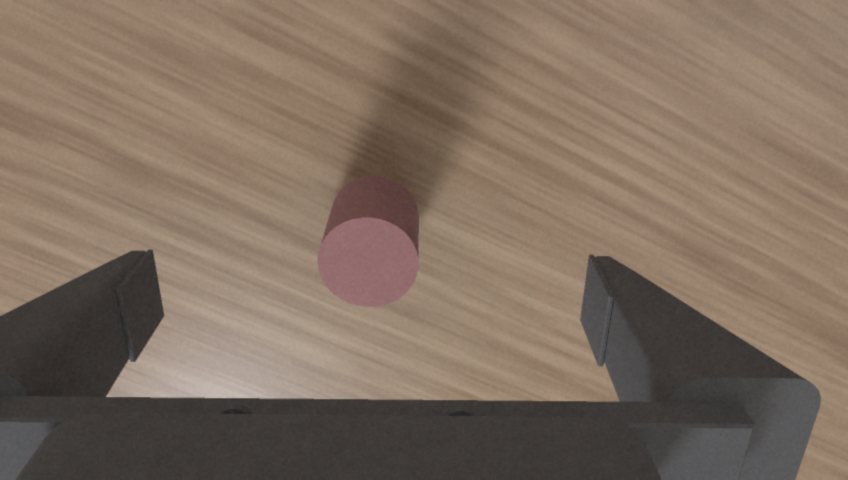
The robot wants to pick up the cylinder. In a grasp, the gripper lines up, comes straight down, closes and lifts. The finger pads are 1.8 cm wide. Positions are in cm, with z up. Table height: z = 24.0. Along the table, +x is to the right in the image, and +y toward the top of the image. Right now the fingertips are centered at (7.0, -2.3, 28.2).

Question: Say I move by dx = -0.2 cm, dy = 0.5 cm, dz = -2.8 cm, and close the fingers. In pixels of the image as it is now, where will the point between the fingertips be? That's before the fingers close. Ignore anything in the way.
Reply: (369, 216)

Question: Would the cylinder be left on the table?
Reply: No

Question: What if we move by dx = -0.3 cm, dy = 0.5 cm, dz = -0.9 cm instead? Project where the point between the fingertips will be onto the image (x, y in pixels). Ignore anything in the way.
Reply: (361, 248)

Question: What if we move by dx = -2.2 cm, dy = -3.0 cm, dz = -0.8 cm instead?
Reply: (292, 369)

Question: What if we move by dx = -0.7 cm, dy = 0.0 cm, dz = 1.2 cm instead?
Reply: (334, 313)

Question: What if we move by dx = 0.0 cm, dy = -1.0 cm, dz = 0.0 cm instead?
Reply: (373, 320)

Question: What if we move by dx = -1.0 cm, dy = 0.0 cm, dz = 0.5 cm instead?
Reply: (326, 297)

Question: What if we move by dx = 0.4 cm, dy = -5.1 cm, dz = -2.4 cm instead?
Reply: (396, 395)

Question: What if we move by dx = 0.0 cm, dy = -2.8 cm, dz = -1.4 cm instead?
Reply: (379, 349)

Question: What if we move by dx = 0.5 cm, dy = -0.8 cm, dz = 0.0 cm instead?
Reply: (394, 313)
